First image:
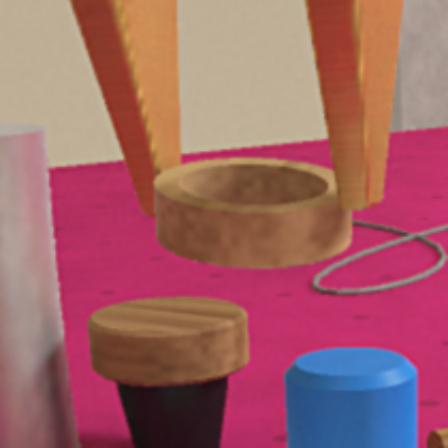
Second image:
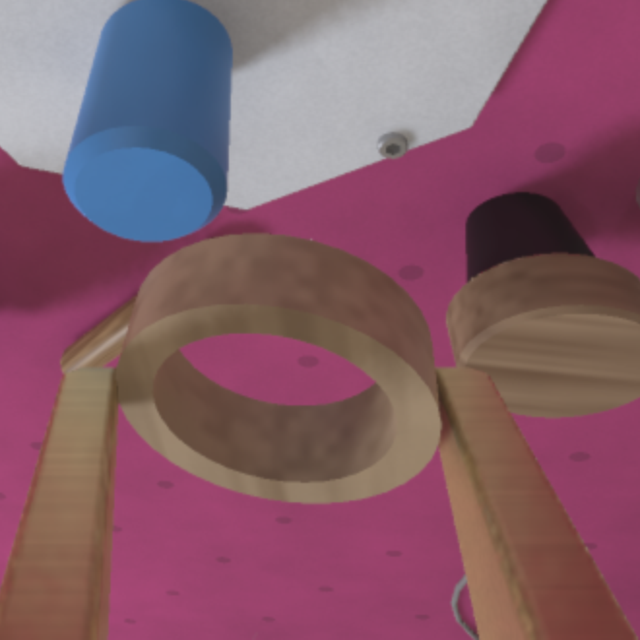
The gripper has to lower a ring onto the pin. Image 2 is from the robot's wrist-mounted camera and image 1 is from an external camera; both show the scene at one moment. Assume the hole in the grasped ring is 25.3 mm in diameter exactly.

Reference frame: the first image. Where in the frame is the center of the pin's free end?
(350, 360)
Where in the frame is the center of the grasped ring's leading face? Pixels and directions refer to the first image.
(254, 237)
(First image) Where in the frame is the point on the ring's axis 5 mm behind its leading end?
(254, 208)
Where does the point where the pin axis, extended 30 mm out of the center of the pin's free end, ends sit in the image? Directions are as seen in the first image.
(345, 181)
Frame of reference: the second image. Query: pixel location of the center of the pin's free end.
(143, 197)
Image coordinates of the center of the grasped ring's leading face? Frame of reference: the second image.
(277, 337)
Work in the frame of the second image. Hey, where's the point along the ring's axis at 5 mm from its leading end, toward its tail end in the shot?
(274, 376)
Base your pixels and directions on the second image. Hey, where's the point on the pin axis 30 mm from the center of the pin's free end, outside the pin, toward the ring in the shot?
(109, 415)
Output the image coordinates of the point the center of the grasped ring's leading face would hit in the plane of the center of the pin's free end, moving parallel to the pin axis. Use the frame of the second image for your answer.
(274, 202)
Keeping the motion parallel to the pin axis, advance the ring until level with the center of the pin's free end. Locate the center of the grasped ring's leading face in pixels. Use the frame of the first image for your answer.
(260, 351)
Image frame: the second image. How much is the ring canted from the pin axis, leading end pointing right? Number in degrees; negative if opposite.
6.4
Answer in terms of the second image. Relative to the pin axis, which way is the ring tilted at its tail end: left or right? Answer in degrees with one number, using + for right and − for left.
-6.4
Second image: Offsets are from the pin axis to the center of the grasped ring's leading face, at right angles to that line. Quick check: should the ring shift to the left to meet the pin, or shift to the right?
It should shift to the left.
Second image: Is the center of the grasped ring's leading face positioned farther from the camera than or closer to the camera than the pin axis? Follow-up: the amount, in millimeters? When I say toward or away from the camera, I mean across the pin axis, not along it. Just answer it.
closer, 1.0 mm
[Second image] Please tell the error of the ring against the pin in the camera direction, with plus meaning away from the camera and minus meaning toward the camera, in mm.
-1.0 mm
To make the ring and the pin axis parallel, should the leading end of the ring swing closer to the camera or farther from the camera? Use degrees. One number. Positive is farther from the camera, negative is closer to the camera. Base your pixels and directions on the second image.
-4.6
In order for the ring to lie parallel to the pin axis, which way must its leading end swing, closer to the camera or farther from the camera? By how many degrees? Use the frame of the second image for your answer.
closer, 4.6°
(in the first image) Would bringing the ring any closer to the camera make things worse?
No
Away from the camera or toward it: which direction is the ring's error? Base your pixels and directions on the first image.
Away from the camera.
